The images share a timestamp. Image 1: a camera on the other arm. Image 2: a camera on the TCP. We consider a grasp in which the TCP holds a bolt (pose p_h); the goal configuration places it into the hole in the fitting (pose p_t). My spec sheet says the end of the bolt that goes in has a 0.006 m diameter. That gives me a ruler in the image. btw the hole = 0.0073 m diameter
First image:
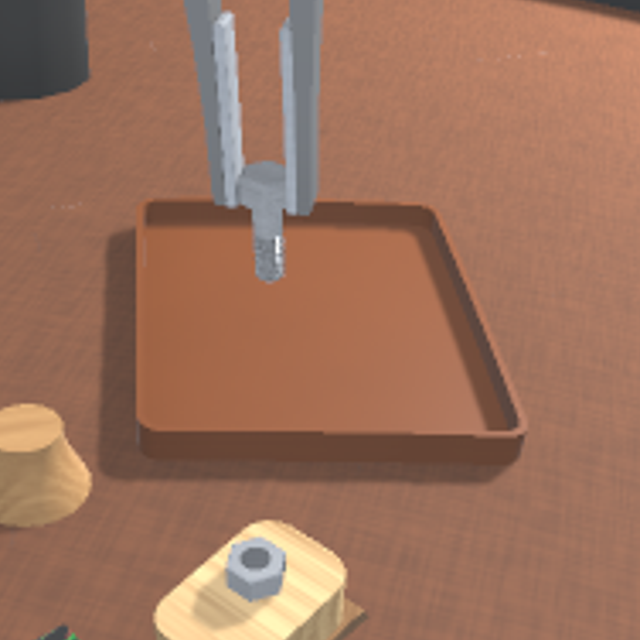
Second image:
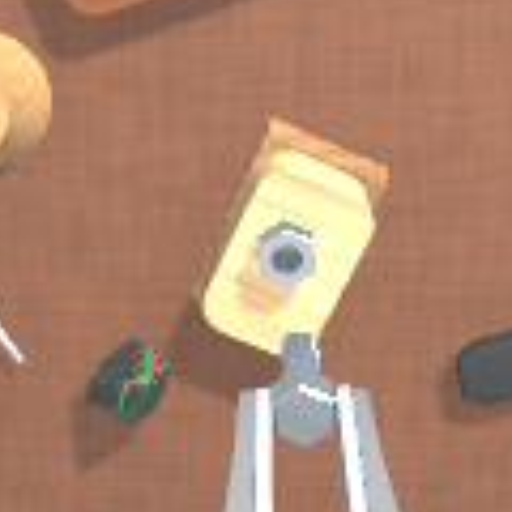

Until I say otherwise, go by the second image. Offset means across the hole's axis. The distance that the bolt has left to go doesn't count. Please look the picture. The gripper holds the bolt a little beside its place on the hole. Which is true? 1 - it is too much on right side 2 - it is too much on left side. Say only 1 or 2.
1

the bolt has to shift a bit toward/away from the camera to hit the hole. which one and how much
away, 14 mm

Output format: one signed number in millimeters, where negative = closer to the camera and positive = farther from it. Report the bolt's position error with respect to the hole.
-14

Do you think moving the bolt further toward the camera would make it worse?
Yes
